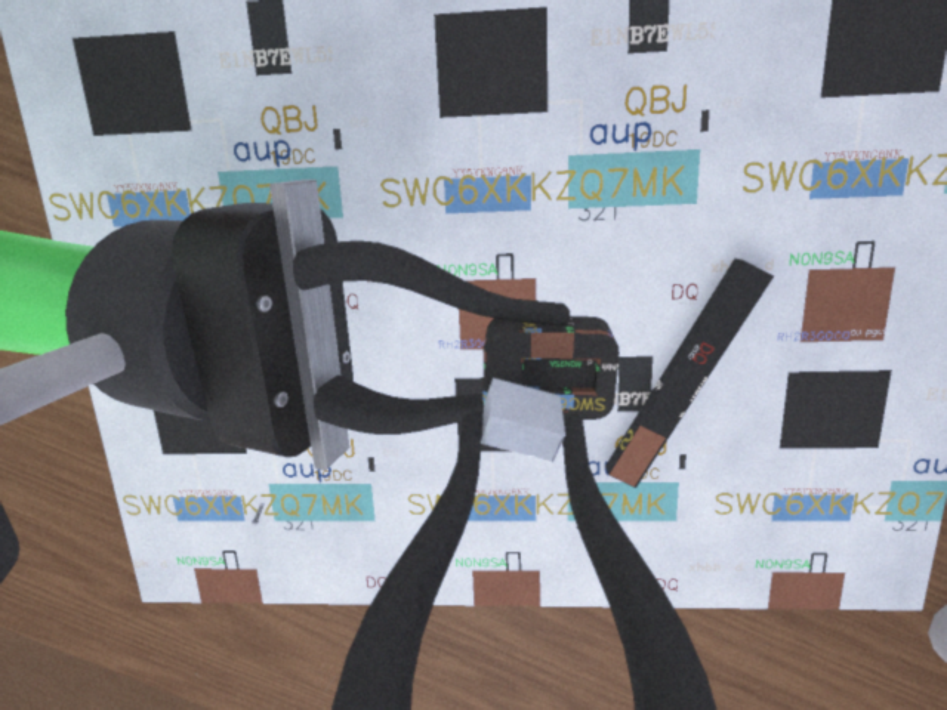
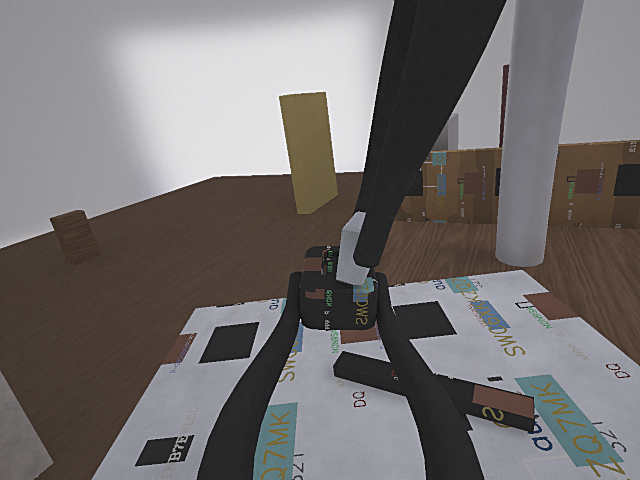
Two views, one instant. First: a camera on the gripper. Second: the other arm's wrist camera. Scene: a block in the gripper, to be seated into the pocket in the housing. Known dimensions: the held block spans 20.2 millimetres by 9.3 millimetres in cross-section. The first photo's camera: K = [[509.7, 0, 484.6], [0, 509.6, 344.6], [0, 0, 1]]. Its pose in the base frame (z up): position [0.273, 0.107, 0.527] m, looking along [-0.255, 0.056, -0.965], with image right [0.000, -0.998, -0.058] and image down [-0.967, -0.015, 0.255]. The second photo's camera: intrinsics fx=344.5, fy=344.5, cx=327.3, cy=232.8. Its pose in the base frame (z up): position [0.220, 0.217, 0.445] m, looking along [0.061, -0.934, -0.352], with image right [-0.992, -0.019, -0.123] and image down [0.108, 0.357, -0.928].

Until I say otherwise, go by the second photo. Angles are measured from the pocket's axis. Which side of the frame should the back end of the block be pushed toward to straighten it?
Left
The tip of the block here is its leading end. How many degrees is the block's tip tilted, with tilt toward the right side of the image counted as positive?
-6°
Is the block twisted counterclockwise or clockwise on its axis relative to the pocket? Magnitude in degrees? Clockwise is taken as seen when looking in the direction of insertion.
16° clockwise
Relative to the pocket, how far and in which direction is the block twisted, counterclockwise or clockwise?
It's twisted 16° clockwise.
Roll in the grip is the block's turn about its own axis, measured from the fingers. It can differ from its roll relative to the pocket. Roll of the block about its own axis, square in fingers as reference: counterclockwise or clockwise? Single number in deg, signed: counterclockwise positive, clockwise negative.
-16
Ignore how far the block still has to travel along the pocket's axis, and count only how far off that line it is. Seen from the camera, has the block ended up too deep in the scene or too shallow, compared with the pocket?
Too shallow
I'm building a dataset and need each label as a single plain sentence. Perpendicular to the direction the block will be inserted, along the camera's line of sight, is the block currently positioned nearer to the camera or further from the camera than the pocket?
It is positioned nearer to the camera.
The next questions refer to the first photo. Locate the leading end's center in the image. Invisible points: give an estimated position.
x=521, y=398
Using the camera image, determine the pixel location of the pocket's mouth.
x=559, y=376
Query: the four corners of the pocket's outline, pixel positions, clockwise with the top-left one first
x=523, y=359, x=597, y=361, x=595, y=393, x=522, y=391
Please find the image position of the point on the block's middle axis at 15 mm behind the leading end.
x=522, y=429
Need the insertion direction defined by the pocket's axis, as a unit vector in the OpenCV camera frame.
[0.06, -0.37, 0.93]
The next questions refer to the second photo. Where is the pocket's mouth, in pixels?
x=336, y=261
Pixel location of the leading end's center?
x=355, y=272
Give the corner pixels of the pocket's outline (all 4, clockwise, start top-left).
x=324, y=250, x=348, y=250, x=350, y=274, x=322, y=273
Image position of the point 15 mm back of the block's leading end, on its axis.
x=360, y=234
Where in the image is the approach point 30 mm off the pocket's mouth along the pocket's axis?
x=337, y=187
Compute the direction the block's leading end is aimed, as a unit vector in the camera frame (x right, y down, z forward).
[-0.10, 0.93, 0.36]
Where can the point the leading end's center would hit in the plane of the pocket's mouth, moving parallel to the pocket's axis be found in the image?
x=355, y=274
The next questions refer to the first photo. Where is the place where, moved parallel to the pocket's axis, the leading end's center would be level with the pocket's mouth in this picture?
x=521, y=396
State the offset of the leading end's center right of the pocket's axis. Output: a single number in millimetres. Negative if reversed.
-11.4
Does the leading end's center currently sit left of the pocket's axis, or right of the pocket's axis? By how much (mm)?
11.4 mm left
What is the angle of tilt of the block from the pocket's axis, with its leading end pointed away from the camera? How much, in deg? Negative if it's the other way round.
-6
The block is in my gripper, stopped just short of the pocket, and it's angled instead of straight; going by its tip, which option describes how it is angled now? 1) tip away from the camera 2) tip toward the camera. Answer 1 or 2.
2
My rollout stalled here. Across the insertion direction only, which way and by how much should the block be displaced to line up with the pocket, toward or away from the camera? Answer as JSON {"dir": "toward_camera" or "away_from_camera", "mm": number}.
{"dir": "toward_camera", "mm": 5.6}
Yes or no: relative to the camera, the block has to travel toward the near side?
Yes
